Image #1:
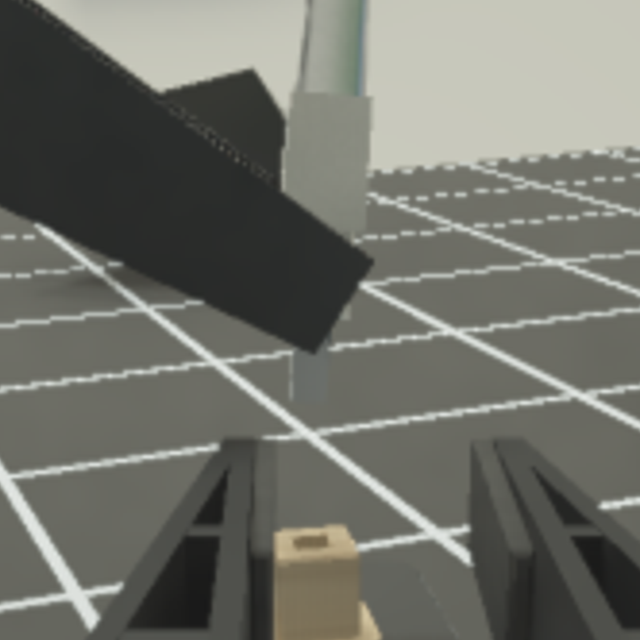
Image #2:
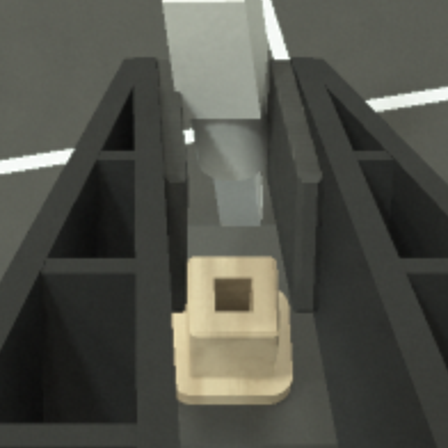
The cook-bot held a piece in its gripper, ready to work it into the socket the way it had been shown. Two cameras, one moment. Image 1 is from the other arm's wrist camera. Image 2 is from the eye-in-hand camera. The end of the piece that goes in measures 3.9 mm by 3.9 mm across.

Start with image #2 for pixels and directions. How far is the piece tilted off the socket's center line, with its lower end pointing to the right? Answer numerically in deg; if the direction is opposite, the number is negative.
9
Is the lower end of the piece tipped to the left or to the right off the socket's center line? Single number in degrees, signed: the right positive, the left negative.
9
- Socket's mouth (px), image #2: [233, 294]
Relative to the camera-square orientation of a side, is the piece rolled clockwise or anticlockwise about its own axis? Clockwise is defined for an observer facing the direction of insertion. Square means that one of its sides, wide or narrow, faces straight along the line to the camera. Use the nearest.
Clockwise
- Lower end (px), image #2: [242, 211]
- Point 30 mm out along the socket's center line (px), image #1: [303, 279]
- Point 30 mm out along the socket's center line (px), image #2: [250, 133]
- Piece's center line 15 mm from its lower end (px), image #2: [227, 107]
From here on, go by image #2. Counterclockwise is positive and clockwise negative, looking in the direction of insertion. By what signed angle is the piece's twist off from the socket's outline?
-7°
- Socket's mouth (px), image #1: [311, 542]
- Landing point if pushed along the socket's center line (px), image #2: [234, 294]
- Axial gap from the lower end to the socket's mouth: 16.6 mm
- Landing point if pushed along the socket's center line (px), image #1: [311, 542]
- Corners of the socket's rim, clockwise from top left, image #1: [290, 537], [326, 534], [333, 547], [296, 550]
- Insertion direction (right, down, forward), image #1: [0.04, 0.95, 0.32]
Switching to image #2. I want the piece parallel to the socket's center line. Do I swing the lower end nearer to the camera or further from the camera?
Further
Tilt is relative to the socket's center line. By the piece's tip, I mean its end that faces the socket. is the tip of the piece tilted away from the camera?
no
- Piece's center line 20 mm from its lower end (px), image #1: [321, 215]
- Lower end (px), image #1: [307, 400]
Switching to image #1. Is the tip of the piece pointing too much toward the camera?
Yes
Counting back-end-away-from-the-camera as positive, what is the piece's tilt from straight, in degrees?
9 degrees
